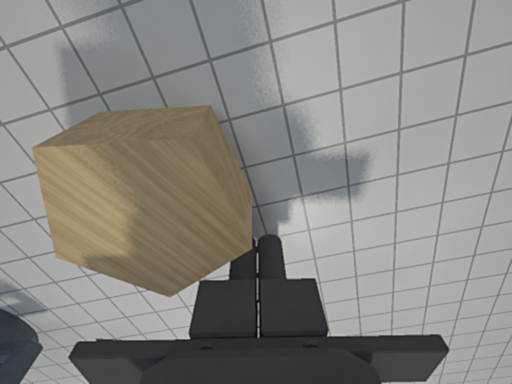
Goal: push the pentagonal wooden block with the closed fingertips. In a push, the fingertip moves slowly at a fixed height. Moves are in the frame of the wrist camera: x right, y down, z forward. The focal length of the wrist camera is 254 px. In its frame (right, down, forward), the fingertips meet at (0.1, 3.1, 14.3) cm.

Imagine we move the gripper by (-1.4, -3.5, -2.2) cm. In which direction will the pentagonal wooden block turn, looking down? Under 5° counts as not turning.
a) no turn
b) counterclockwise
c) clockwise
b
